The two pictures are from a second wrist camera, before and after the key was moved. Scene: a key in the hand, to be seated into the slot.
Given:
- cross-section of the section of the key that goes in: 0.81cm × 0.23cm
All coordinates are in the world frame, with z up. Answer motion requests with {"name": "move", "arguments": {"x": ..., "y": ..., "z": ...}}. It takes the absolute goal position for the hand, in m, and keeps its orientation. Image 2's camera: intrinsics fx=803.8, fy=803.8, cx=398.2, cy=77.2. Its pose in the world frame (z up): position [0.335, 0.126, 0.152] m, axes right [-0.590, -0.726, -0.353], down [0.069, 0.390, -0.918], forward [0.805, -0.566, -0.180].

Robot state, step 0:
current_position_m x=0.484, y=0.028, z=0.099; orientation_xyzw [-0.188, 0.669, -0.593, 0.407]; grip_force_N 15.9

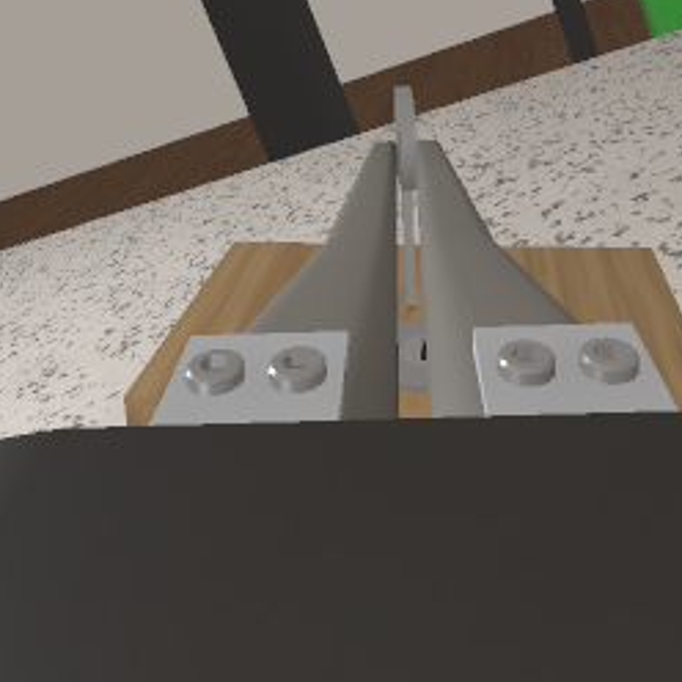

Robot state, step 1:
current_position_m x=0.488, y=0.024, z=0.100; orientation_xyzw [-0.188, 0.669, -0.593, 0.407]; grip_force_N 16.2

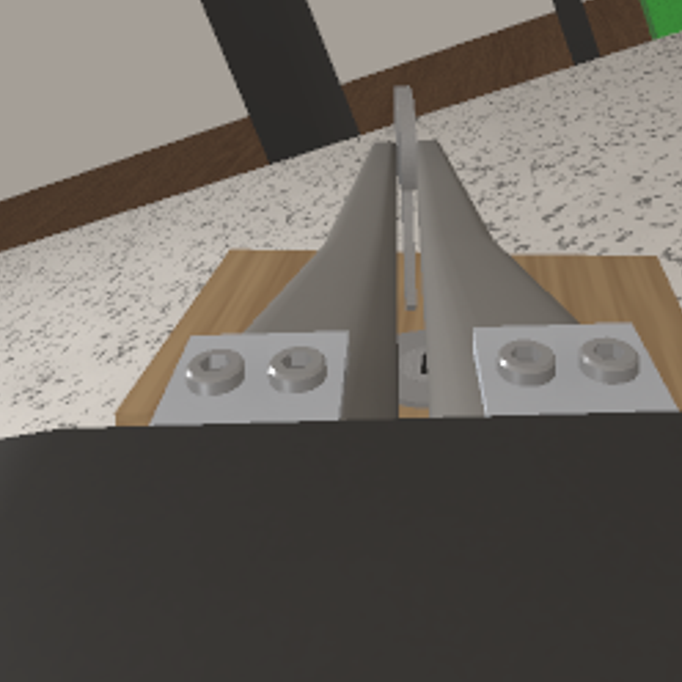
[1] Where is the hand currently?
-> x=0.488, y=0.024, z=0.100
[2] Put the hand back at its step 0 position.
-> {"name": "move", "arguments": {"x": 0.484, "y": 0.028, "z": 0.099}}
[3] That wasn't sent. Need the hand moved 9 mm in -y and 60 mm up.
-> {"name": "move", "arguments": {"x": 0.488, "y": 0.015, "z": 0.160}}
